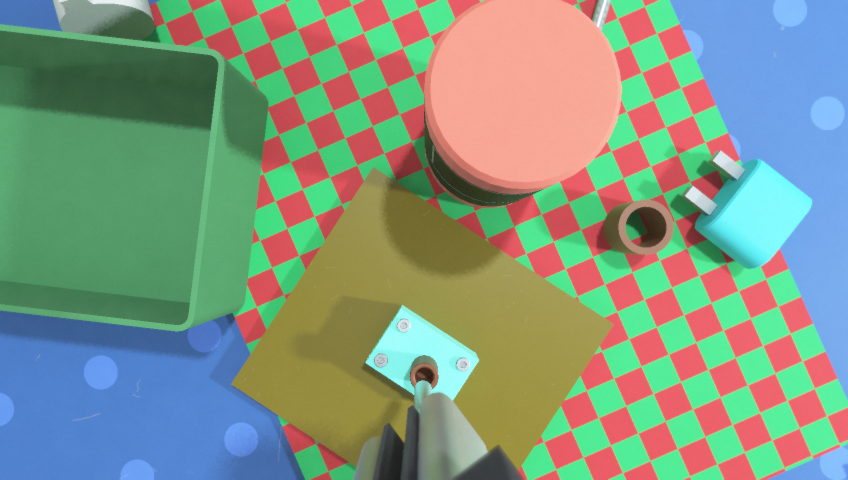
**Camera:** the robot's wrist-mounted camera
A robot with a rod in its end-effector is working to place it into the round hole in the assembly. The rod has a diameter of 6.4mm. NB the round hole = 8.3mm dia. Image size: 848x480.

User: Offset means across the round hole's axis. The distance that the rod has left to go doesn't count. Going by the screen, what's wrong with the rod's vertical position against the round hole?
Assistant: It's high

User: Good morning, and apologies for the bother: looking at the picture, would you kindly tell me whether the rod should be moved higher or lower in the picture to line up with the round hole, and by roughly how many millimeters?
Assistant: Lower, by 3 mm

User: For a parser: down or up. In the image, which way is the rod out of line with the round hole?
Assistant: up
